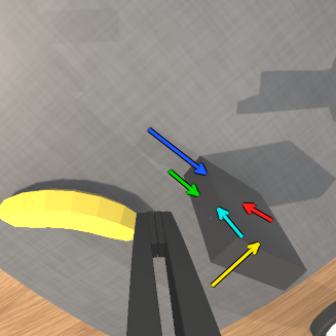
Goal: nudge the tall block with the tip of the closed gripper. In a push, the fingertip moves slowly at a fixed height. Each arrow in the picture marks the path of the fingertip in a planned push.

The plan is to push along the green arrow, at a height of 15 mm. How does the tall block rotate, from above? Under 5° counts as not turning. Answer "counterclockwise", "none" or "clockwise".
counterclockwise
